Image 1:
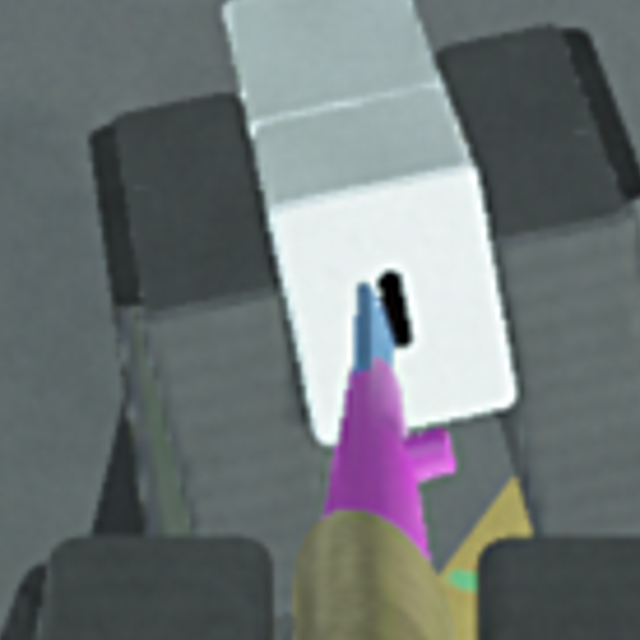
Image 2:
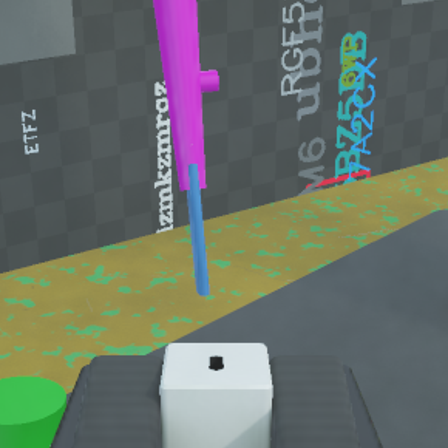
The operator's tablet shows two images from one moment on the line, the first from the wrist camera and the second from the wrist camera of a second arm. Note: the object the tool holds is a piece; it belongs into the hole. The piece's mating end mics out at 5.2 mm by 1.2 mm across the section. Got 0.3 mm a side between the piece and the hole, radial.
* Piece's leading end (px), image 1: (374, 318)
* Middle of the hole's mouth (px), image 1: (395, 310)
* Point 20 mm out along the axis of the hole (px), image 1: (436, 454)
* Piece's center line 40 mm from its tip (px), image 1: (374, 581)
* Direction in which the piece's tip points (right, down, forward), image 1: [-0.02, -0.40, 0.91]
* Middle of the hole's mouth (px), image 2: (216, 362)
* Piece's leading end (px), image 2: (203, 293)
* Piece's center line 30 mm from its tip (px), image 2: (178, 40)
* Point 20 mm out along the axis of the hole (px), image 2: (216, 200)
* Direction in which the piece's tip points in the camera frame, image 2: [0.09, 0.97, 0.23]
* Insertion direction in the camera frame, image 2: [0.00, 0.94, 0.35]
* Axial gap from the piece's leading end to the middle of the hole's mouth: 7.9 mm
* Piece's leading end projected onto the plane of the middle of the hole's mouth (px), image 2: (203, 354)
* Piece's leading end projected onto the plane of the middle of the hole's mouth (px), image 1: (360, 265)
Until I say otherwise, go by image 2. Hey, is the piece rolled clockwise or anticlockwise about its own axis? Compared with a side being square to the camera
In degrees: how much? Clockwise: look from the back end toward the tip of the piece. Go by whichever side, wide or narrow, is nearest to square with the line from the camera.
Anticlockwise, 6 deg
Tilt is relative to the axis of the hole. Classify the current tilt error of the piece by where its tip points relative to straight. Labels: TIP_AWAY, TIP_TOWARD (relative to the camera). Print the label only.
TIP_TOWARD
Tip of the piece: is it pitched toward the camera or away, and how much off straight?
Toward, 7°
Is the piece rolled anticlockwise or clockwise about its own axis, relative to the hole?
Anticlockwise
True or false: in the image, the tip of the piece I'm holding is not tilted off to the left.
True
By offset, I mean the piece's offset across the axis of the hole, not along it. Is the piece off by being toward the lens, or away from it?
Away from the lens, 3.5 mm.
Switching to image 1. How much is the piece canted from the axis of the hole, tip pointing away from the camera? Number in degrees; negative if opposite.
8
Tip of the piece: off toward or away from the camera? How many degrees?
Away, 8°
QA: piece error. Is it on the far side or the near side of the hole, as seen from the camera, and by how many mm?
Near side, 3.6 mm
